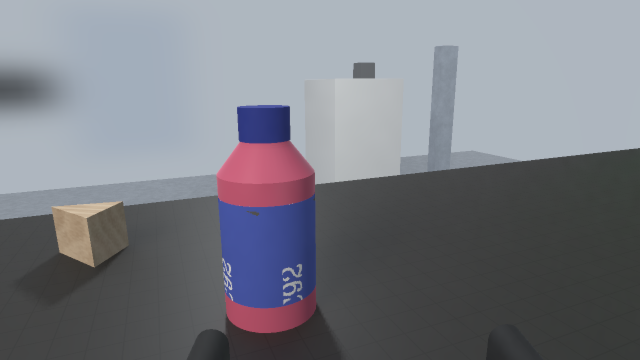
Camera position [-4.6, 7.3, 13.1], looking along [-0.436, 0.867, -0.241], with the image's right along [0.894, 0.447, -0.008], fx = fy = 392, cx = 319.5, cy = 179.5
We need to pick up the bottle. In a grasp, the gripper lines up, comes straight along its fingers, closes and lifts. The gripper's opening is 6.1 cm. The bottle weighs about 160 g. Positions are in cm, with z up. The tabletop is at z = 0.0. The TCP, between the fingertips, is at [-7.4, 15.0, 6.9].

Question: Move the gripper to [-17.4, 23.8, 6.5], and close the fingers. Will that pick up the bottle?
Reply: No
